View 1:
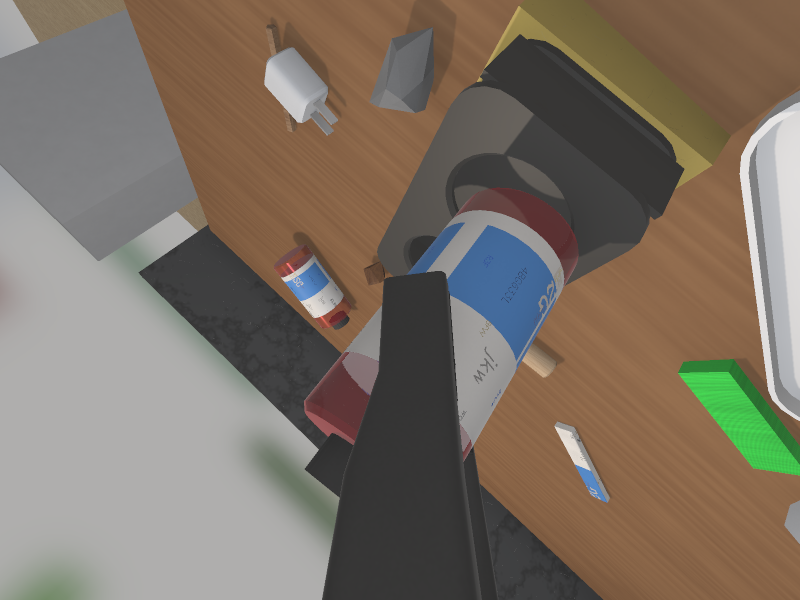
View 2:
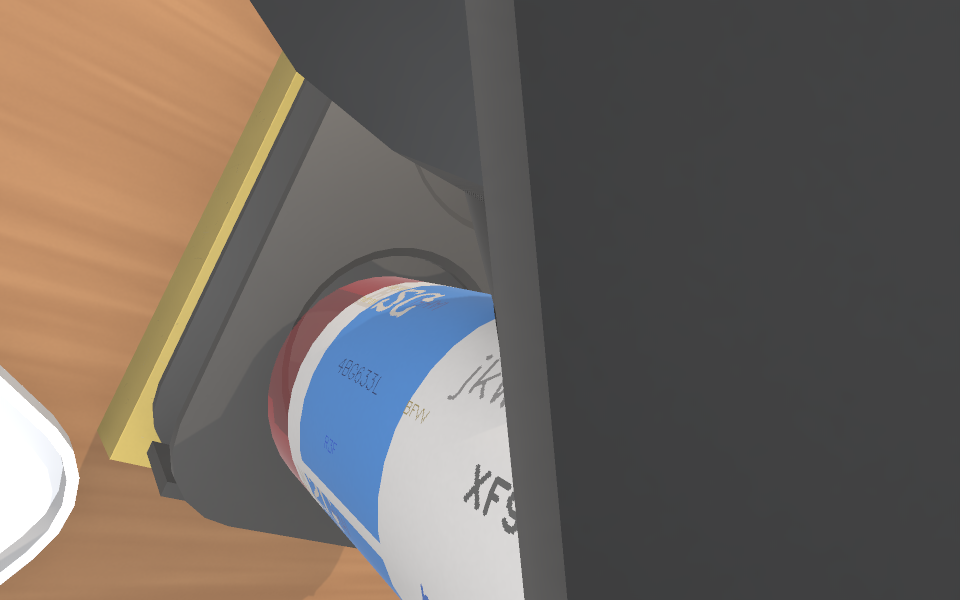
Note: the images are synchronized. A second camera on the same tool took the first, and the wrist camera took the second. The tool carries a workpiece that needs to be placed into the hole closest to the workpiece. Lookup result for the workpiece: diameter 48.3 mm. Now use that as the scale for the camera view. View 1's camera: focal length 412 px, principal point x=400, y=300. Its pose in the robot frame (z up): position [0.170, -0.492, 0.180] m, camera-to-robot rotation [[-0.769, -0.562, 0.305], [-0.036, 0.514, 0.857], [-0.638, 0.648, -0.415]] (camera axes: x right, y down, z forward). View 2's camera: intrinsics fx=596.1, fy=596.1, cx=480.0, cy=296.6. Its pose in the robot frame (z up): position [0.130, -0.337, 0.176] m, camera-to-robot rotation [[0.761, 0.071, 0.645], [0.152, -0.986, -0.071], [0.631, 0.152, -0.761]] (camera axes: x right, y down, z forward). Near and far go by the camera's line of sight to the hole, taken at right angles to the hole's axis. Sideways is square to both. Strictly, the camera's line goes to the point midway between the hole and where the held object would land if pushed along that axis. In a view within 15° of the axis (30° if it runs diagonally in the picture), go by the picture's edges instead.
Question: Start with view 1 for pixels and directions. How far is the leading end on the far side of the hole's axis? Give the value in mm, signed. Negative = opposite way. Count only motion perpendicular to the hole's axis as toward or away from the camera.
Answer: -4
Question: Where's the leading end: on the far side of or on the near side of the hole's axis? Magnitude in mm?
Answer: near side, 4 mm
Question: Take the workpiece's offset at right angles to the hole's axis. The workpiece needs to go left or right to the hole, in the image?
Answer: Left
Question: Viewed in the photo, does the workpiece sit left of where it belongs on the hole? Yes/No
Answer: No
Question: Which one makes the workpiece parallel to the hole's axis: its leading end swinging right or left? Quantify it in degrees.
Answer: 0°
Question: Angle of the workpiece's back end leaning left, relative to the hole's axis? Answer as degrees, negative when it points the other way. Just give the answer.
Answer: 0
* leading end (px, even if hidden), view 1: x=517, y=236
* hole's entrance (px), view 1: x=504, y=214
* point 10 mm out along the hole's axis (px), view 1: x=493, y=230
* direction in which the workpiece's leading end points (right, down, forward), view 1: [0.57, -0.71, 0.42]
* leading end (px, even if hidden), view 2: x=380, y=387
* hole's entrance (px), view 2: x=402, y=367
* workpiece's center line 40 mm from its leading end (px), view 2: x=486, y=446
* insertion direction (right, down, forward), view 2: [-0.56, -0.12, 0.82]
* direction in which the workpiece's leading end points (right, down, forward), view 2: [-0.56, -0.12, 0.82]
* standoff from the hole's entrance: 9 mm
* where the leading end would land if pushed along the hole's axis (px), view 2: x=362, y=377
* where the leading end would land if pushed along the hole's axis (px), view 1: x=528, y=221
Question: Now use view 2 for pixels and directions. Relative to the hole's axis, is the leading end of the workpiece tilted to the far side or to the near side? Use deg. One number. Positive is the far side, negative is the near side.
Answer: 0
